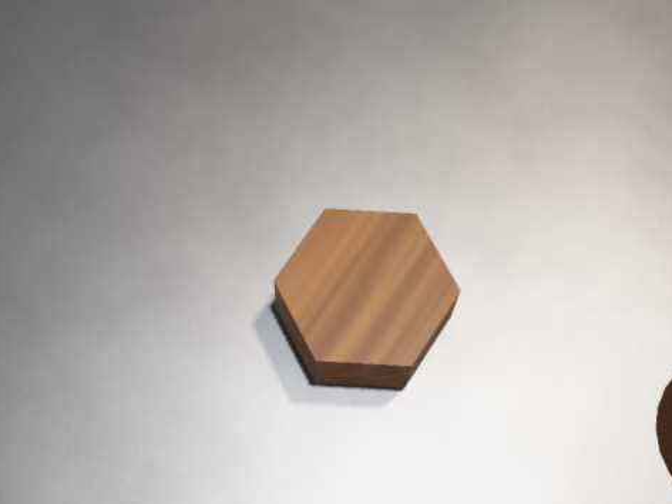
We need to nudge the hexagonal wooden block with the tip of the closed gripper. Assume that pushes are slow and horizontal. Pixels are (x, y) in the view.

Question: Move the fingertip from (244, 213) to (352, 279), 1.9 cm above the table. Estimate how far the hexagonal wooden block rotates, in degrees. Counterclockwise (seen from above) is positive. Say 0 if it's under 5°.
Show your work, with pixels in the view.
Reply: In the view, it goes mostly right.
The center of mass is at (365, 299). Projected to the push's height, it's at (366, 290).
The push's line passes through the center of mass.
Pushing right, through the center of mass, slides it with almost no turn.
Answer: 0
